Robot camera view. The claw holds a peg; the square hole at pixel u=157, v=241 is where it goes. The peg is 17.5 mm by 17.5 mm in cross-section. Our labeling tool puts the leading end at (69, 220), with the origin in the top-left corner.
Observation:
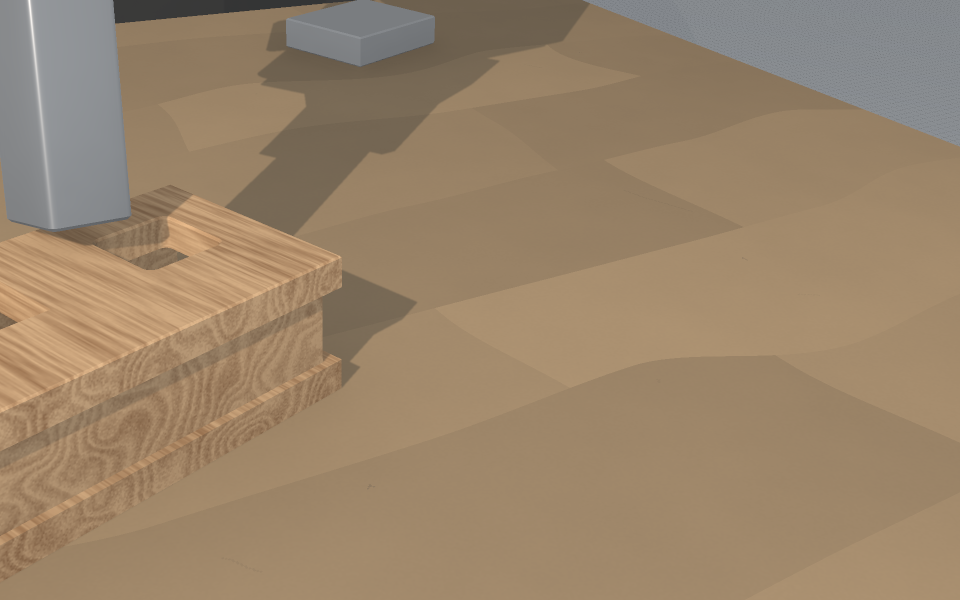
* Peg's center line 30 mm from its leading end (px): (54, 62)
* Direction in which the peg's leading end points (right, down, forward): [0.00, 0.96, 0.27]
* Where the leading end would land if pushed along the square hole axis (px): (72, 241)
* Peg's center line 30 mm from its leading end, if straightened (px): (52, 69)
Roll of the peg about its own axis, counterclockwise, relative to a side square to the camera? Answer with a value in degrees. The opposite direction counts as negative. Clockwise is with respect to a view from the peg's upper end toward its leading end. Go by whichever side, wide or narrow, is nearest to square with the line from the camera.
30
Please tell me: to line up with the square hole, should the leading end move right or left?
Right
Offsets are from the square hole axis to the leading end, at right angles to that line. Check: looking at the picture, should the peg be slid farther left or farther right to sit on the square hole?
Farther right
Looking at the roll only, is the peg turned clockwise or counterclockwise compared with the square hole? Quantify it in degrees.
Clockwise, 4°
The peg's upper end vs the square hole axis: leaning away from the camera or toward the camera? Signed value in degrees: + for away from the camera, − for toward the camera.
13
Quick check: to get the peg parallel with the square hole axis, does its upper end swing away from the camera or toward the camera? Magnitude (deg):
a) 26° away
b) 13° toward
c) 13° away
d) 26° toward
b
